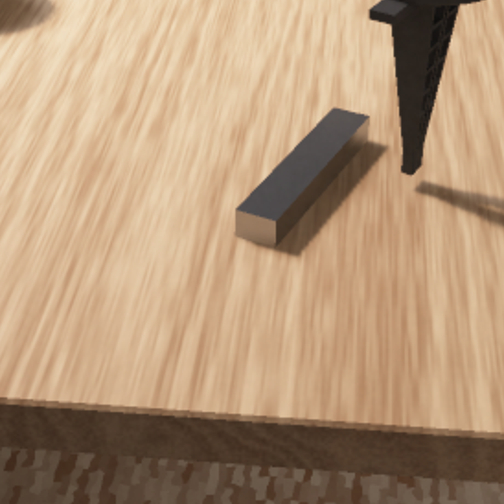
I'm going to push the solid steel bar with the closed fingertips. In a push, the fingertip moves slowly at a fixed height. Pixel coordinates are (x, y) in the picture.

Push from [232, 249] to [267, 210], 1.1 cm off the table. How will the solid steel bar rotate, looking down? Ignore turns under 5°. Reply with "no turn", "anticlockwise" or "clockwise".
no turn
